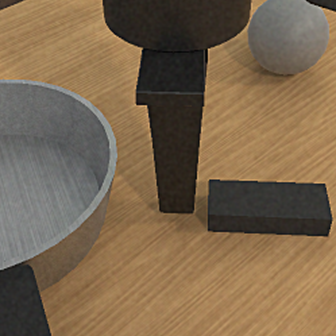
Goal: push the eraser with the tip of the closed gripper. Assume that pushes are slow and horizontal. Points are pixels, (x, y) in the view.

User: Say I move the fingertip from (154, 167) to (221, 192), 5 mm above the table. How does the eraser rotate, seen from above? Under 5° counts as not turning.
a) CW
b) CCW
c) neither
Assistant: c
